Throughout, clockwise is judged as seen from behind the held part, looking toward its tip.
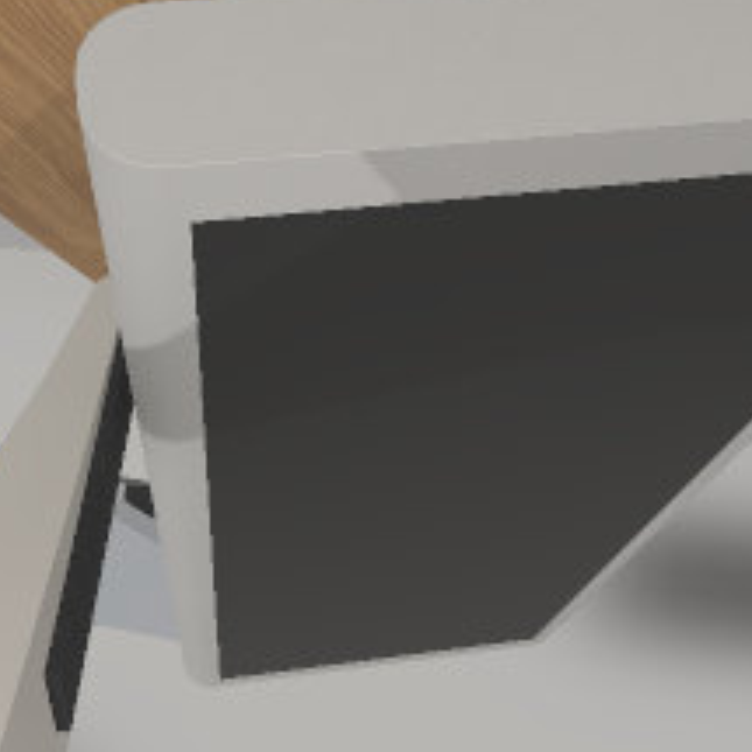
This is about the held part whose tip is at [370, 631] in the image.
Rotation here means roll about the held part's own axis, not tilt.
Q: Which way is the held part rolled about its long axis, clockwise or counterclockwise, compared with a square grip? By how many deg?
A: 8.1° counterclockwise
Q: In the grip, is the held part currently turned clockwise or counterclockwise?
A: counterclockwise
